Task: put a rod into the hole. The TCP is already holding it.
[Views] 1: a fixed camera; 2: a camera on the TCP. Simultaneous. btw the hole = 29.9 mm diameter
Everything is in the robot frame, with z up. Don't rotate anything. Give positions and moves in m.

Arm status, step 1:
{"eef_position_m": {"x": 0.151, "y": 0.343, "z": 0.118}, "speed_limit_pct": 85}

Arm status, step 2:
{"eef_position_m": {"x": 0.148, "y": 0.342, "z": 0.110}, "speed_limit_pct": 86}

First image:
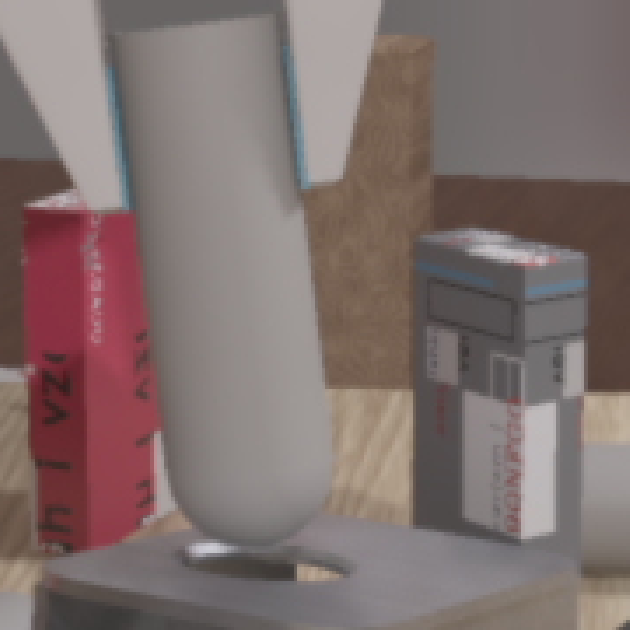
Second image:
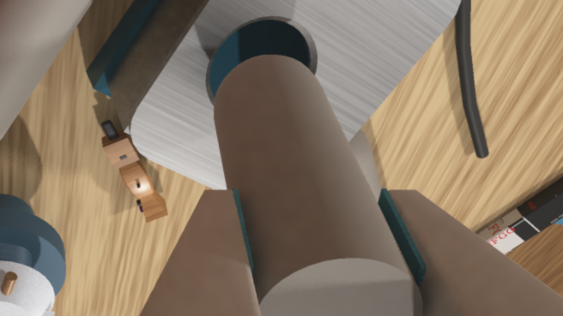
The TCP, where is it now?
{"x": 0.148, "y": 0.342, "z": 0.110}

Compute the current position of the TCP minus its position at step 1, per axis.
{"x": -0.003, "y": -0.001, "z": -0.008}

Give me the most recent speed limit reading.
86%
